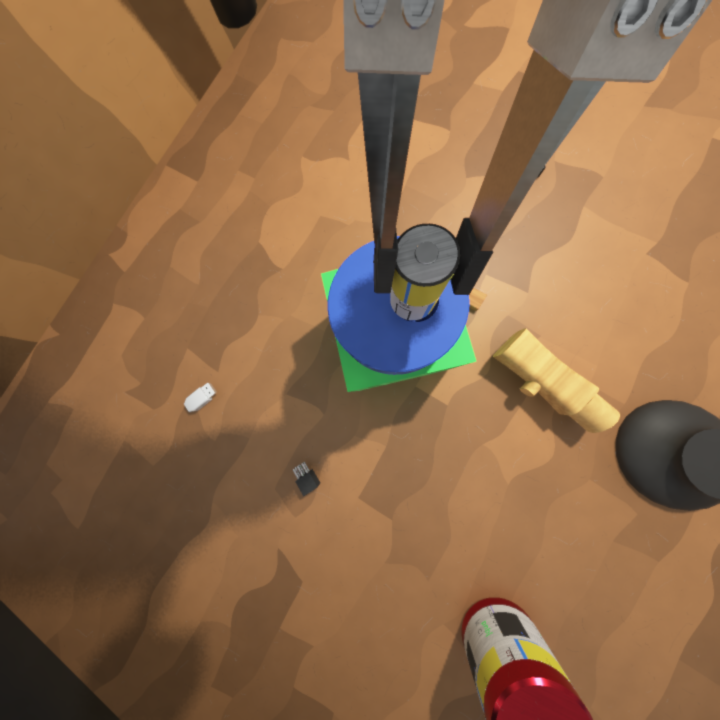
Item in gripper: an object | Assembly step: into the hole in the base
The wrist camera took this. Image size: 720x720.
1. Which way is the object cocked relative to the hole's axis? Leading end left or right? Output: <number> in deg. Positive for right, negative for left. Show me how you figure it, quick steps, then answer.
Leading end at (412, 298)
50 mm back along its center line: (426, 254)
If it were straight, that would be at (426, 253)
The difference has a component of 0.4 px right
At about 2.61 px/mm, that's 0.4 / 2.61 = 0.2 mm
Its upper end leans asin(0.2 / 50) = 0° that way
=> 0

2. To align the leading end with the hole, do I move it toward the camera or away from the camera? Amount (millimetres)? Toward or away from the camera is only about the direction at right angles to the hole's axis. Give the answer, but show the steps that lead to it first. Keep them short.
Leading end at (412, 298), hole at (415, 299)
Gap along the axis ≈ 3.5 mm
Pushed straight in, it lands at (411, 300)
Its miss has a component of 1.8 px toward the camera
Scale that way ≈ 1.64 px/mm
Offset = 1.8 / 1.64 = 1.1 mm
=> away, 1.1 mm

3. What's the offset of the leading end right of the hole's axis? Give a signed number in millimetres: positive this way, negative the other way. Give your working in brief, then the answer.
Leading end at (412, 298), hole at (415, 299)
Gap along the axis ≈ 3.5 mm
Pushed straight in, it lands at (411, 300)
Its miss has a component of 3.4 px left
Scale that way ≈ 1.69 px/mm
Offset = 3.4 / 1.69 = 2.0 mm
=> -2.0

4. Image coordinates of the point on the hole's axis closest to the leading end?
(416, 297)
